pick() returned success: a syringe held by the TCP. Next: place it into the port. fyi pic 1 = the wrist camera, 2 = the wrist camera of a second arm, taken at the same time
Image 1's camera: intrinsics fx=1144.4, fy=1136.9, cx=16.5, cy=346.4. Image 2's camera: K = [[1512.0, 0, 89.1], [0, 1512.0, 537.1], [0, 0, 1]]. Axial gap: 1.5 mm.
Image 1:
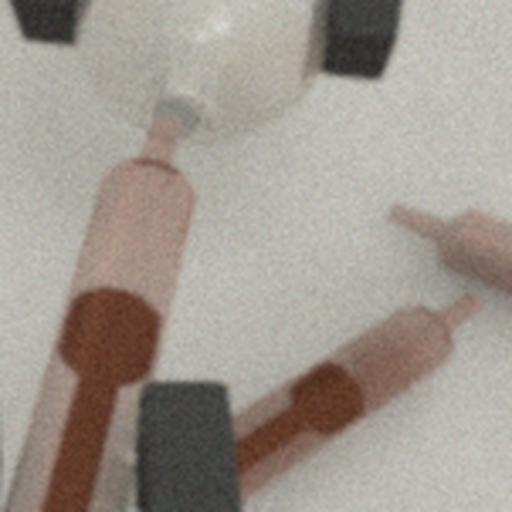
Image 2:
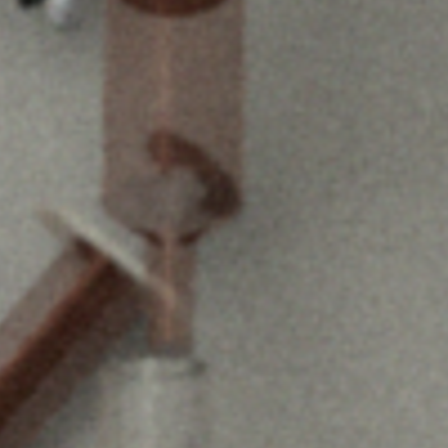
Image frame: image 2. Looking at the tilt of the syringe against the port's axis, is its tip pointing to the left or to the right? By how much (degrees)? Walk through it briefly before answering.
Tip at (170, 350)
30 mm back along its center line: (174, 25)
If it were straight, that would be at (172, 9)
The difference has a component of 1.8 px to the right
At about 11.56 px/mm, that's 1.8 / 11.56 = 0.2 mm
Its rear end leans asin(0.2 / 30) = 0° that way
So: 0 degrees
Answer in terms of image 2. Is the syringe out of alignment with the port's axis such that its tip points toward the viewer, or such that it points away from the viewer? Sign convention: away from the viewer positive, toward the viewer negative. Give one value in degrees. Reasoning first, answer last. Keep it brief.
Tip at (170, 350)
30 mm back along its center line: (174, 25)
If it were straight, that would be at (172, 9)
The difference has a component of 14.4 px away from the viewer
At about 5.41 px/mm, that's 14.4 / 5.41 = 2.7 mm
Its rear end leans asin(2.7 / 30) = 5° that way, so its tip points toward the viewer
So: -5
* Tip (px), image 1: (165, 125)
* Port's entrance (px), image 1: (175, 119)
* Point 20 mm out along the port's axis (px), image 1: (150, 213)
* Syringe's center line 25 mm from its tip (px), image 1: (130, 261)
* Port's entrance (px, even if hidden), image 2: (156, 367)
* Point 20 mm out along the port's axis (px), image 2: (158, 136)
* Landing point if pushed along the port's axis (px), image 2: (170, 368)
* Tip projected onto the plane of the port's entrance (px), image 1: (167, 119)
